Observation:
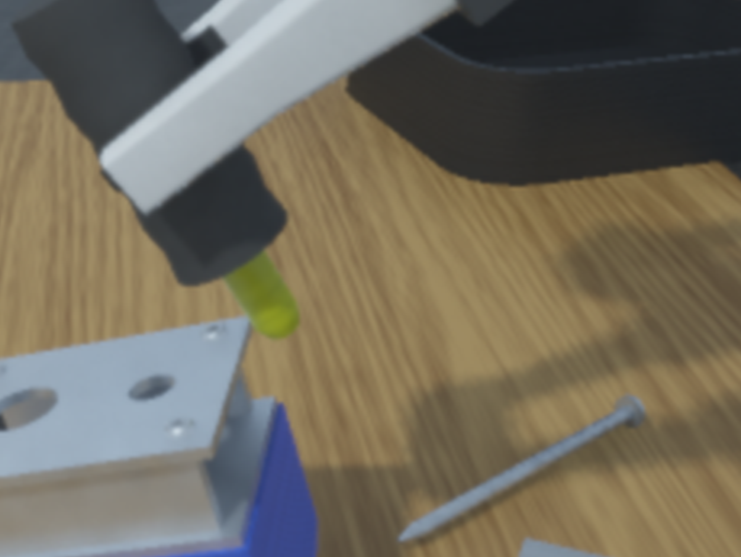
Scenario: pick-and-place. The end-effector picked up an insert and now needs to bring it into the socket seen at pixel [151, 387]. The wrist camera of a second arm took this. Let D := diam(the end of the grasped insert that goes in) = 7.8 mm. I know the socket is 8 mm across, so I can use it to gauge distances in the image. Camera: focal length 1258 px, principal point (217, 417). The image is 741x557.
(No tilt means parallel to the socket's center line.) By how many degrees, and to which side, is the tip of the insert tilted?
15° to the right
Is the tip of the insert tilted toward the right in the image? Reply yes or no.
yes
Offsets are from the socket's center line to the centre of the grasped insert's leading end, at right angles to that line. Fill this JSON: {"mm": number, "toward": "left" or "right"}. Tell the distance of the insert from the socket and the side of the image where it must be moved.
{"mm": 22.8, "toward": "left"}
